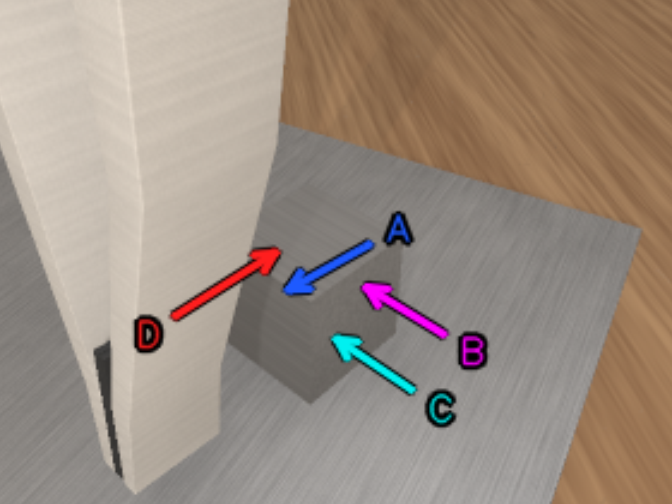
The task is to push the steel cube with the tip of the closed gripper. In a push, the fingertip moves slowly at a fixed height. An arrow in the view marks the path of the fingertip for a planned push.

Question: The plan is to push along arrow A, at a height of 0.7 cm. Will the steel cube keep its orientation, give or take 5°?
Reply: No.

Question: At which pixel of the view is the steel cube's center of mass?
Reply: (309, 287)

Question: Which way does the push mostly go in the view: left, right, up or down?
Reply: left

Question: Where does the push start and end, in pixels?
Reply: From (369, 244) to (288, 289)
